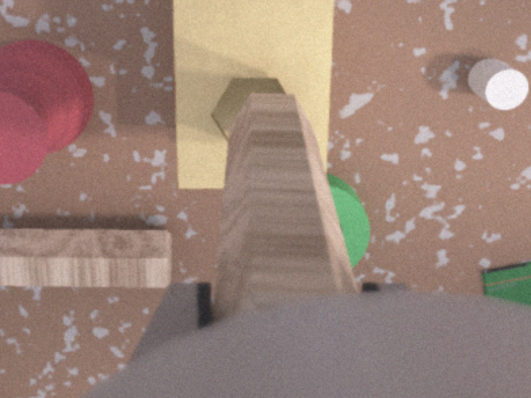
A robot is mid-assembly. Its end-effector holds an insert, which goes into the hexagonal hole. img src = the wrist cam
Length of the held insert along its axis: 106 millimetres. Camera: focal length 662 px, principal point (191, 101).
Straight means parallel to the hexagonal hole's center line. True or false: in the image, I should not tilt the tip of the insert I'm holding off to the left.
False

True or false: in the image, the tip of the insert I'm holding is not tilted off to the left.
True

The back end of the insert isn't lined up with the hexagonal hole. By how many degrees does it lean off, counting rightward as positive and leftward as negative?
-3°

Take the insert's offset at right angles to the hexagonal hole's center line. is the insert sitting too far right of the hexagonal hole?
yes

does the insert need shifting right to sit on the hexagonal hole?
no

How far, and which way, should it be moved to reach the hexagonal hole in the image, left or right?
4.4 mm left

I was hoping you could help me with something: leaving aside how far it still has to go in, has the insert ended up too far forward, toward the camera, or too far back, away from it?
back

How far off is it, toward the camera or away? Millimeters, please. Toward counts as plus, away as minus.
-1.1 mm

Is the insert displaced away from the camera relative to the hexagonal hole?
Yes
